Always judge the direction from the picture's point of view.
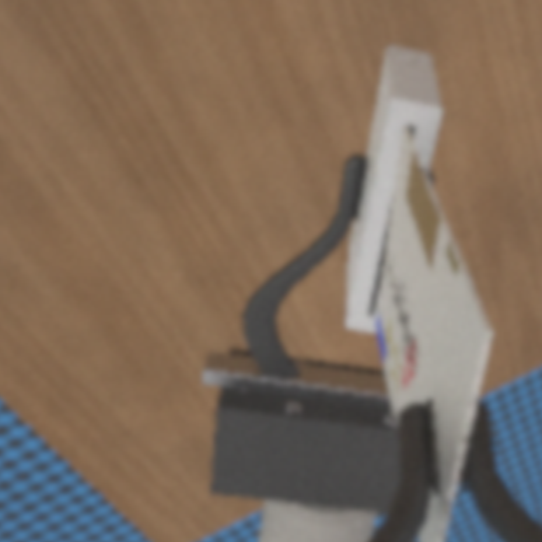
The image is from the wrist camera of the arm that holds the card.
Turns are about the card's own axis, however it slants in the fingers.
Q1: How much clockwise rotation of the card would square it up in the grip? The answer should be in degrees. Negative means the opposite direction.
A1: -14
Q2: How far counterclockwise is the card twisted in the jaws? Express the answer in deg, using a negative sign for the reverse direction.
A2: -14
